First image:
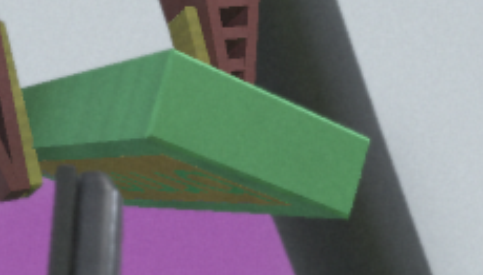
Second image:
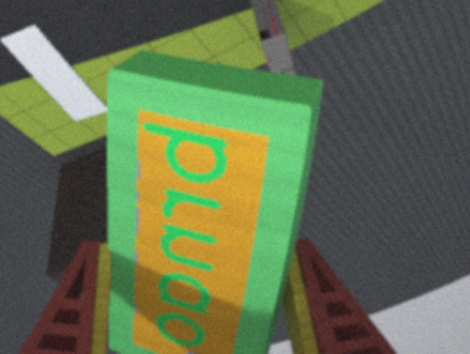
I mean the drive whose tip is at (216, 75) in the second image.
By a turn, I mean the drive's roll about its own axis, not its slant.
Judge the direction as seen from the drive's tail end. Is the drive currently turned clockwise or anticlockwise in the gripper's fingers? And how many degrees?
27° anticlockwise
